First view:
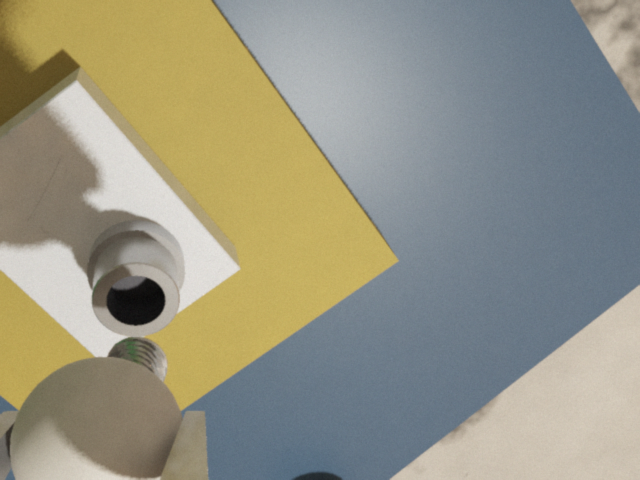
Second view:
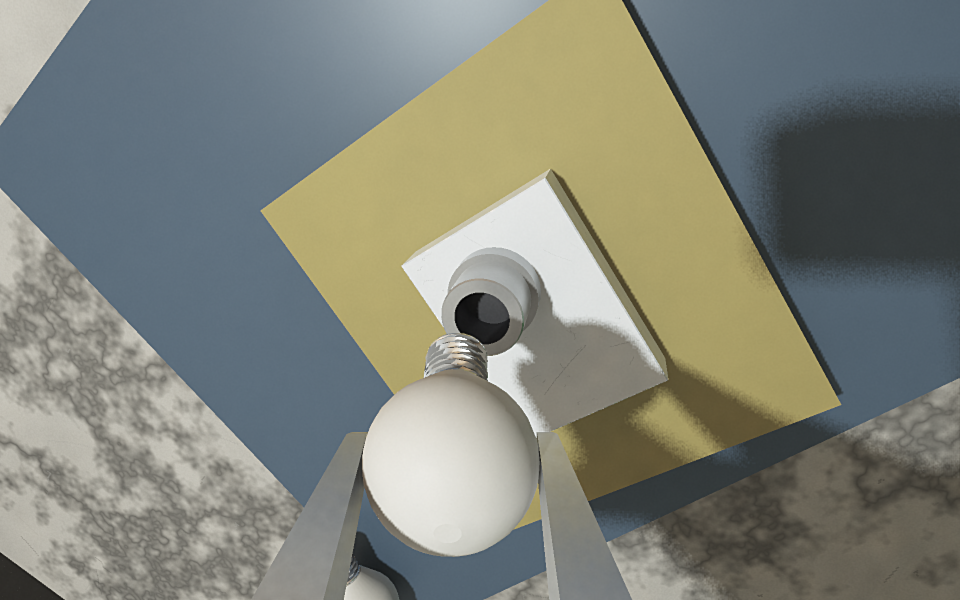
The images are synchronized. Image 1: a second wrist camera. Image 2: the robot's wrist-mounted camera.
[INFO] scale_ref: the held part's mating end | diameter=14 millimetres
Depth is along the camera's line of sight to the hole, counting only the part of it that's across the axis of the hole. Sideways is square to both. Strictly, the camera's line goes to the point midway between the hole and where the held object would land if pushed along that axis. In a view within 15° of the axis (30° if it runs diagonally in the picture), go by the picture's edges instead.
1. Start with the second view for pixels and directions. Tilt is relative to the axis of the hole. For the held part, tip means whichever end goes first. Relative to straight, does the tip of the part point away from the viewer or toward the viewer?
toward
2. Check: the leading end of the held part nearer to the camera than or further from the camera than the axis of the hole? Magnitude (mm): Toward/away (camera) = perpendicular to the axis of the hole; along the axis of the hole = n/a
1.1 mm nearer
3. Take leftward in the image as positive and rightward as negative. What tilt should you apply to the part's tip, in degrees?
-14°
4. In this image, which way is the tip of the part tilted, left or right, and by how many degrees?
Left, 14 degrees
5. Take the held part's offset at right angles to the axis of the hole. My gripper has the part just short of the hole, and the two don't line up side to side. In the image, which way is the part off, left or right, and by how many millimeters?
Left, 1.1 mm
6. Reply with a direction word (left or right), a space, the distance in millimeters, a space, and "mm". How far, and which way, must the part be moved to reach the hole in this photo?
right 1.1 mm
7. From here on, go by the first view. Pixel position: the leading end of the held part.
(138, 362)
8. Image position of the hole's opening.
(136, 301)
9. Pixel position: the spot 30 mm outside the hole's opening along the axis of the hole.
(135, 369)
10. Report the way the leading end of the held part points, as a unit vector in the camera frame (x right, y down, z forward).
[0.00, -0.31, 0.95]
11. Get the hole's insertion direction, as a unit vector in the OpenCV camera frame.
[-0.20, -0.44, 0.88]
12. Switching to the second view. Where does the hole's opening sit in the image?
(481, 318)
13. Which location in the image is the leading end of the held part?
(456, 357)
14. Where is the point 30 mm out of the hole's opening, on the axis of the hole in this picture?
(454, 373)
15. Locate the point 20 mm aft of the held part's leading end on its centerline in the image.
(453, 416)
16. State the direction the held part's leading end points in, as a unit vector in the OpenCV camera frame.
[0.00, -0.50, 0.87]
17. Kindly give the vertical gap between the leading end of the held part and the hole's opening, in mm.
25.3
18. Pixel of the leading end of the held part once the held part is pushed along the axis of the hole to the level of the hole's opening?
(479, 313)
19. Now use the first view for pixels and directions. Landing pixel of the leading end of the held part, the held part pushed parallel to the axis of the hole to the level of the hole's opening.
(139, 305)
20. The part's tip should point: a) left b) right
a
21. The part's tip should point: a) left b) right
a
